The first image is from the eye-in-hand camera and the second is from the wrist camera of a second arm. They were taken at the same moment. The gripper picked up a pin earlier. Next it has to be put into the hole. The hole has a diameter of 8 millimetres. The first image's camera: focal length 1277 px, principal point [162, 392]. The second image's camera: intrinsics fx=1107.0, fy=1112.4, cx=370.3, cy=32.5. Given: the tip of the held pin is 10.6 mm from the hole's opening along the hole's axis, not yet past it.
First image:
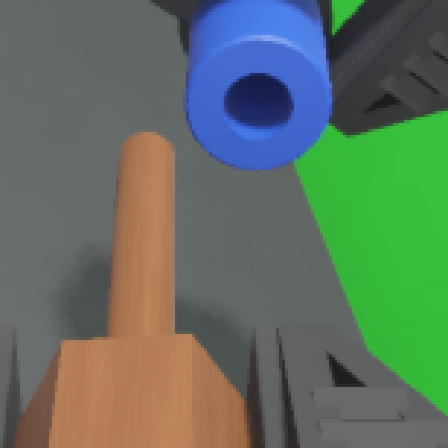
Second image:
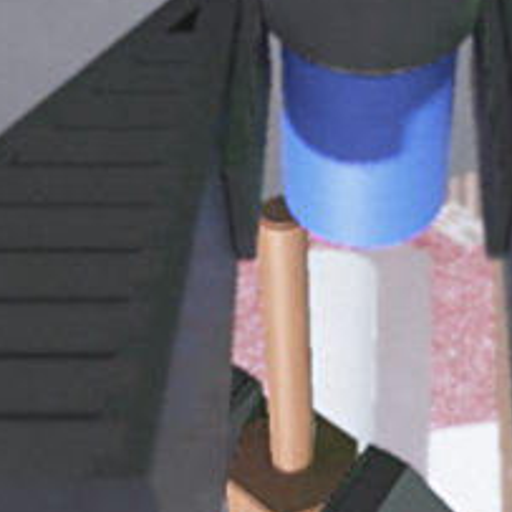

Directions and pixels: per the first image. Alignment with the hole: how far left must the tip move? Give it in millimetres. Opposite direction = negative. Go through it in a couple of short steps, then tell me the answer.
Tip at [146, 155], hole at [257, 106]
Gap along the axis ≈ 10.6 mm
Pushed straight in, it lands at [152, 109]
Its miss has a component of 105.4 px left
Scale that way ≈ 8.89 px/mm
Offset = 105.4 / 8.89 = 11.9 mm
=> -11.9
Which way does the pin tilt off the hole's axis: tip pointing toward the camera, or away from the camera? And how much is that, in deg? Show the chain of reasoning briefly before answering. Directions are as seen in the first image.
Tip at [146, 155]
30 mm back along its center line: [140, 310]
If it were straight, that would be at [127, 319]
The difference has a component of 9.2 px toward the camera
At about 9.38 px/mm, that's 9.2 / 9.38 = 1.0 mm
Its rear end leans asin(1.0 / 30) = 2° that way, so its tip points away from the camera
=> 2° away
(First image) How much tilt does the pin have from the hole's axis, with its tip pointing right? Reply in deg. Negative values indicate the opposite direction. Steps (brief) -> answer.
Tip at [146, 155]
30 mm back along its center line: [140, 310]
If it were straight, that would be at [127, 319]
The difference has a component of 12.8 px right
At about 11.38 px/mm, that's 12.8 / 11.38 = 1.1 mm
Its rear end leans asin(1.1 / 30) = 2° that way, so its tip points left
=> -2
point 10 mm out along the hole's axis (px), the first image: [258, 149]
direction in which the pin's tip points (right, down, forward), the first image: [0.01, -0.60, 0.80]
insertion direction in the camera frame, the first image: [0.05, -0.62, 0.78]
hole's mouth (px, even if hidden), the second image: [365, 188]
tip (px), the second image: [281, 209]
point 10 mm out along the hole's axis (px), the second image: [364, 256]
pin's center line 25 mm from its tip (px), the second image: [289, 357]
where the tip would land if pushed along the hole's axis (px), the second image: [278, 138]
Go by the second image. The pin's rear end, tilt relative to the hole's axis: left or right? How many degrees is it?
1° right
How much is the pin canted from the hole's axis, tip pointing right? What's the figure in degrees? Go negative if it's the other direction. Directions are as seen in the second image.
-1
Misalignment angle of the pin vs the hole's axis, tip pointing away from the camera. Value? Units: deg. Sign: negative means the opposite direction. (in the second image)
3
